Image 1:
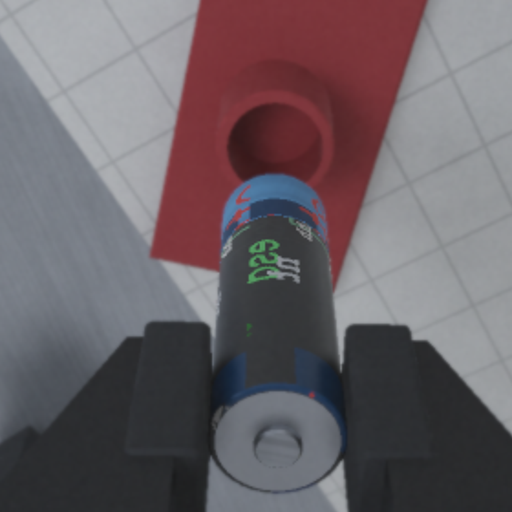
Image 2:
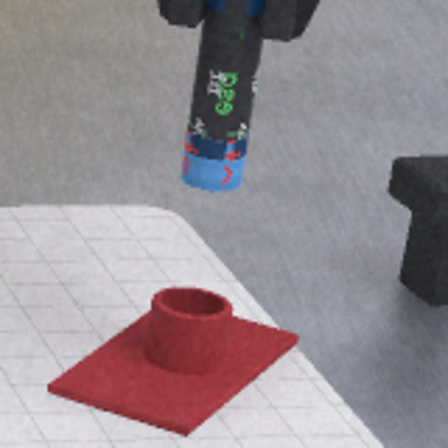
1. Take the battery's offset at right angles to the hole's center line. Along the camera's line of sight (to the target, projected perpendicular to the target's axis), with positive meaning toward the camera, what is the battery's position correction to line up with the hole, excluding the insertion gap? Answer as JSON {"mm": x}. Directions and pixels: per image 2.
{"mm": -3.3}
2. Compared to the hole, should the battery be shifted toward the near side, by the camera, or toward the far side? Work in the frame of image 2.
Toward the far side, 3.3 mm.
